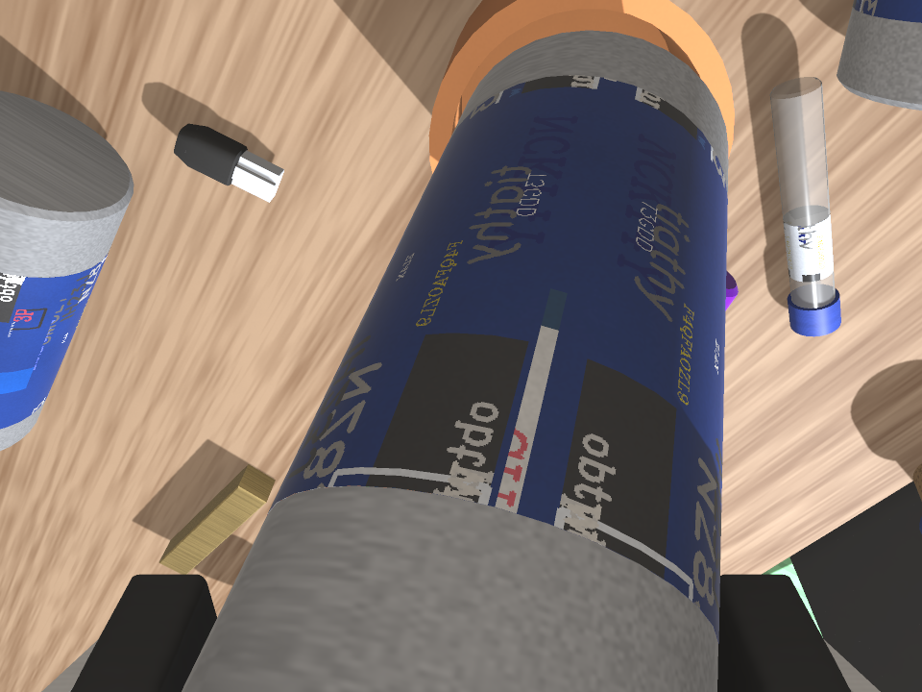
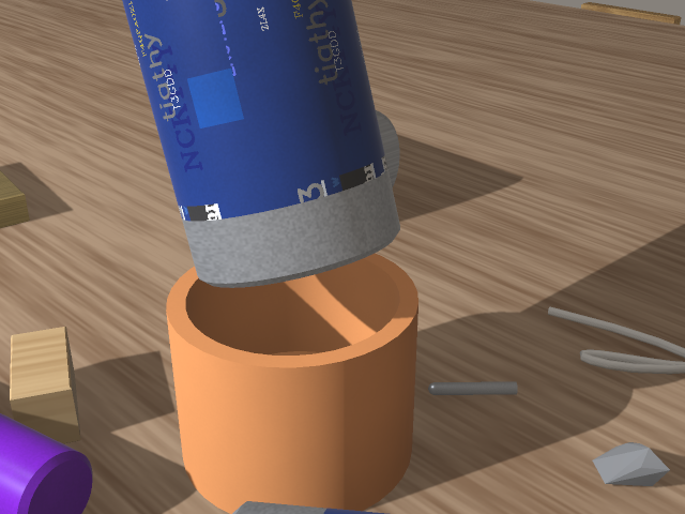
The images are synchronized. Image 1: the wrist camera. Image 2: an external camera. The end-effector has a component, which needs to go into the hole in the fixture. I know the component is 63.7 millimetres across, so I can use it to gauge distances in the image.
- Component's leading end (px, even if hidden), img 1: (587, 159)
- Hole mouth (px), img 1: (577, 150)
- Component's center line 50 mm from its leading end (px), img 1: (550, 306)
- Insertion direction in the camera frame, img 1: [0.07, -0.58, 0.81]
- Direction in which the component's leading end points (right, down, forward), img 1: [0.26, -0.75, 0.60]
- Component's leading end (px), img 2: (300, 255)
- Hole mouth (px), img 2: (293, 295)
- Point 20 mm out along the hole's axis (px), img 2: (291, 238)
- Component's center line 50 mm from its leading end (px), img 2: (261, 94)
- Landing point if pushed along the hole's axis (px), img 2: (301, 297)
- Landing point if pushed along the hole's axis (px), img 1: (582, 139)
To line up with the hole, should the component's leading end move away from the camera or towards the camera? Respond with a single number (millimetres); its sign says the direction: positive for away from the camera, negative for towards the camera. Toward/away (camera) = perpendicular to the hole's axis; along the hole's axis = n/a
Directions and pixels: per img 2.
1.6
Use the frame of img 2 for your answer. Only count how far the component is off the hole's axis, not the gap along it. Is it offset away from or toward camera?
Toward
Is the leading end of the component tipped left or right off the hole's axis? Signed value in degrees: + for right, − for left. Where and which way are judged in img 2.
12
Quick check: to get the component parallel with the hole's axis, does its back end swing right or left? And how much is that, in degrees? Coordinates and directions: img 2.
Right, 12 degrees
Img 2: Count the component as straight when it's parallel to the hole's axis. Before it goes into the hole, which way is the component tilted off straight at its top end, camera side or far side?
Far side
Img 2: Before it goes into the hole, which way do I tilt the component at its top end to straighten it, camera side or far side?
Camera side
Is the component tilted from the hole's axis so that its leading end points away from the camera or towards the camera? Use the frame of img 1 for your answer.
Towards
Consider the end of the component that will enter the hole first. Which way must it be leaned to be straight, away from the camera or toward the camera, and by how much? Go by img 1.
Away from the camera, 11°
